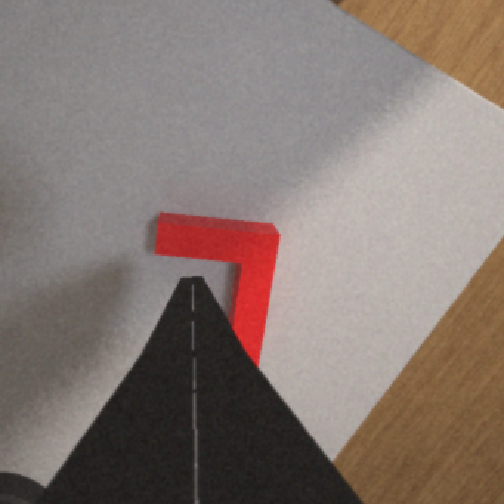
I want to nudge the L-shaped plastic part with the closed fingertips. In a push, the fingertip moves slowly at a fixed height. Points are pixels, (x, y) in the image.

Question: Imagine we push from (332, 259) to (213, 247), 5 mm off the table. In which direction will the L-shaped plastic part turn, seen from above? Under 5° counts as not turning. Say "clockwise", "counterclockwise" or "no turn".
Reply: counterclockwise
